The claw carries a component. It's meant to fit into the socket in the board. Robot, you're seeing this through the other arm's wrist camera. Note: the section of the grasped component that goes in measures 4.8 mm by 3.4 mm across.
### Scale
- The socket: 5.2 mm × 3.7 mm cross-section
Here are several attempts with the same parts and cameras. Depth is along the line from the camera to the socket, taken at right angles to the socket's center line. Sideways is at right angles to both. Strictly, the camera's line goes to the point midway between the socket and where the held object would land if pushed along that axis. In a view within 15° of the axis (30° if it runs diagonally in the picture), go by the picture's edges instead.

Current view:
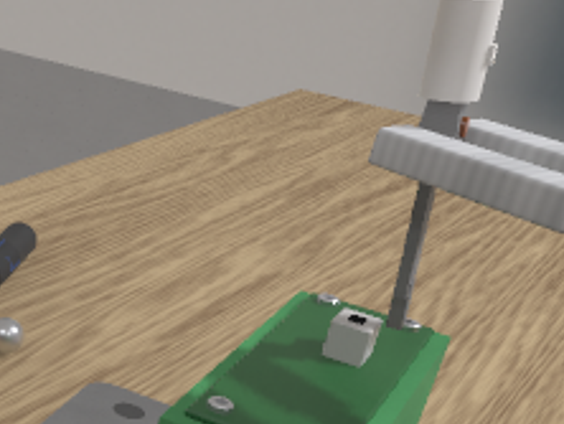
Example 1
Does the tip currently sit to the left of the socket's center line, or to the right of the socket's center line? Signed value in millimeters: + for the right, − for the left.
8.0

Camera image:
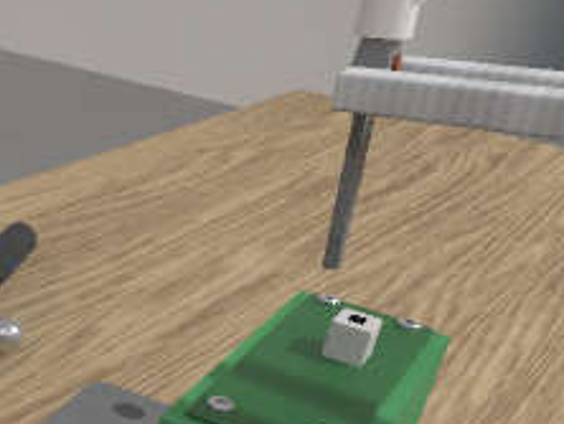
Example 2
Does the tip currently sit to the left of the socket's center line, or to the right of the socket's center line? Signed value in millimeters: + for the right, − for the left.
-9.0

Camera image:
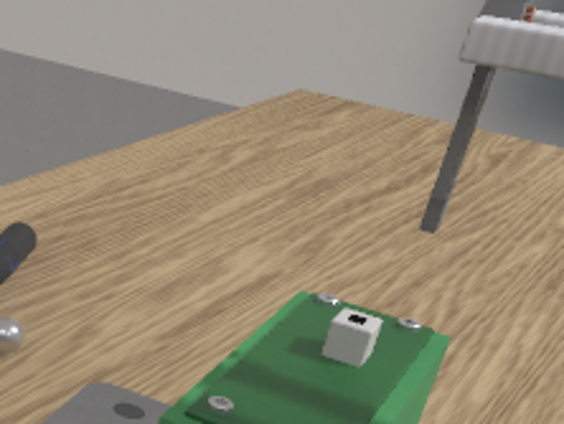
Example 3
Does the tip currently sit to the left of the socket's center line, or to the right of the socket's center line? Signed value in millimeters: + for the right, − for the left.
7.9

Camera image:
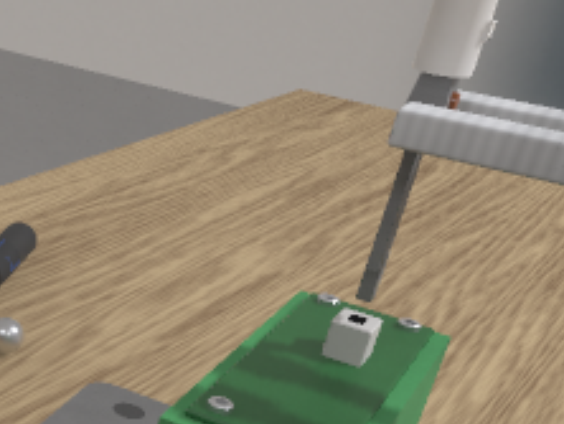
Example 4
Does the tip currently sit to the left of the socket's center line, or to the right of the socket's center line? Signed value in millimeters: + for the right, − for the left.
0.0

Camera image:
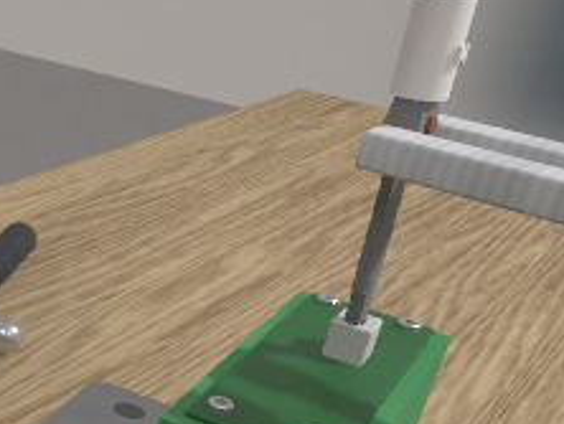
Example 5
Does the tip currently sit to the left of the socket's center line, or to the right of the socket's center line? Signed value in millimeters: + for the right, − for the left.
-0.6

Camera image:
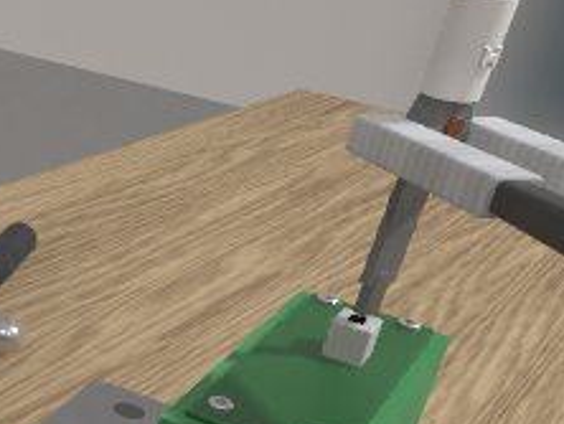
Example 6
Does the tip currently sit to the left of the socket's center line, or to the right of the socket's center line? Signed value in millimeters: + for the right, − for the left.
1.0

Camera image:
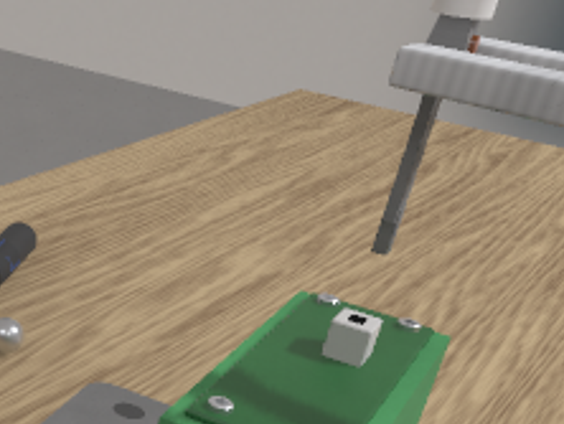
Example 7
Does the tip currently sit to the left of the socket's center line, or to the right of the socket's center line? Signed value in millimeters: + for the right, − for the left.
0.0

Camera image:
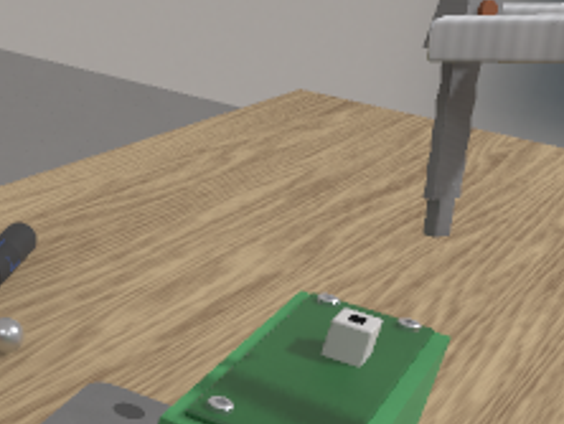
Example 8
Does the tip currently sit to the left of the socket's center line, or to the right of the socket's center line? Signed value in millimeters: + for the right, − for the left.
9.6
